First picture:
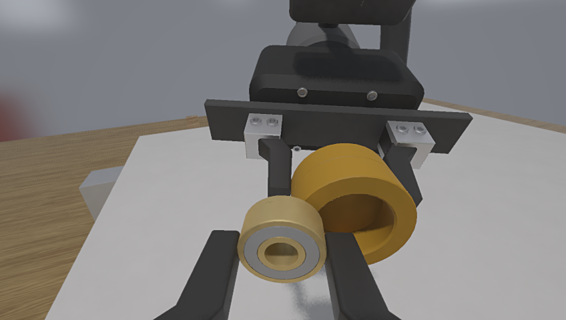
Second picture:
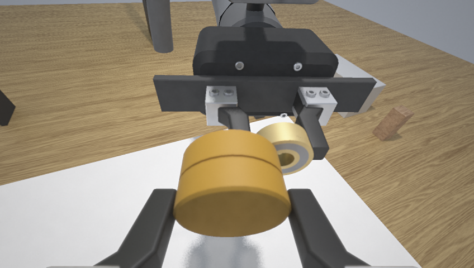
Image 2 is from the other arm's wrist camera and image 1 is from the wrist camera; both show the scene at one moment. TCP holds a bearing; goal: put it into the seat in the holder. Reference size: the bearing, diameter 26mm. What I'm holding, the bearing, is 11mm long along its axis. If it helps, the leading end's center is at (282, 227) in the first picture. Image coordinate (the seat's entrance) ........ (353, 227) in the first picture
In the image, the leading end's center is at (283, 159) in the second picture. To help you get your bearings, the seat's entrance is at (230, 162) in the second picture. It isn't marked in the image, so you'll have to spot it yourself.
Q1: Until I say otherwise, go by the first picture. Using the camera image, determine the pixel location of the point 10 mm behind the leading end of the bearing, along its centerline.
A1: (281, 252)

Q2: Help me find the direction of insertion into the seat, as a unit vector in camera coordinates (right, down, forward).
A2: [0.03, -0.47, 0.88]

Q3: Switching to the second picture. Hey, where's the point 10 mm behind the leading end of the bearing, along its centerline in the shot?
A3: (279, 143)

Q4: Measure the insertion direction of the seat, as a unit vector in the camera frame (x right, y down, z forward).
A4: [0.04, 0.70, -0.71]

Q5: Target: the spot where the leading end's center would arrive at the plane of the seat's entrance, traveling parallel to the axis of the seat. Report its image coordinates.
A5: (283, 161)

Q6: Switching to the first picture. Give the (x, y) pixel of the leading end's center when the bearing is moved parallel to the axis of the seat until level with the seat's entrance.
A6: (282, 225)

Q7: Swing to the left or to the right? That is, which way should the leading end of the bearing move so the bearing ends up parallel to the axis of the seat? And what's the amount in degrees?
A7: 2 degrees left

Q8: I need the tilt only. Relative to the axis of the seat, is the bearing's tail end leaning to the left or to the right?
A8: Left

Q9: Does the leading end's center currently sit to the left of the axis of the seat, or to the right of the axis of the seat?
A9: Left

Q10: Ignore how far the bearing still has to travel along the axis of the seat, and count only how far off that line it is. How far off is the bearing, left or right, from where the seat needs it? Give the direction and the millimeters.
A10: 22.7 mm left

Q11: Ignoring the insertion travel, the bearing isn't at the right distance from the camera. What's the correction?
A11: Move it farther from the camera.

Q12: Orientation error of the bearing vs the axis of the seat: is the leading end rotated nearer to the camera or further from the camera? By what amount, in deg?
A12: 1 degree further

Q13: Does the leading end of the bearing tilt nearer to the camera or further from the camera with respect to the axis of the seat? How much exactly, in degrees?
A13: 1 degree further
